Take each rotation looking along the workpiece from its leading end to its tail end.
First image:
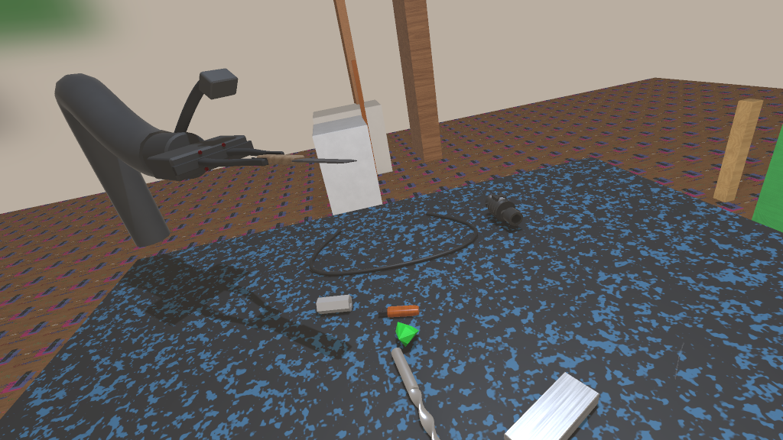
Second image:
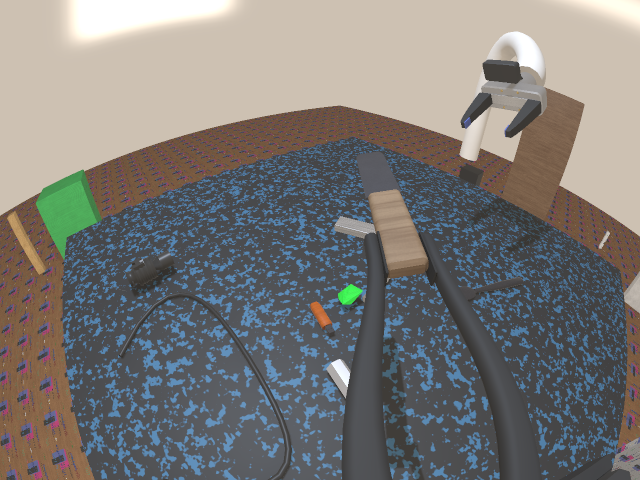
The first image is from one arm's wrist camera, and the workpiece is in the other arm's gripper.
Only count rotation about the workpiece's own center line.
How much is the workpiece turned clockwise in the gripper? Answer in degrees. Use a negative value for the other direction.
12
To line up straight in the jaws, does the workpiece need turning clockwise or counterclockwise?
Counterclockwise
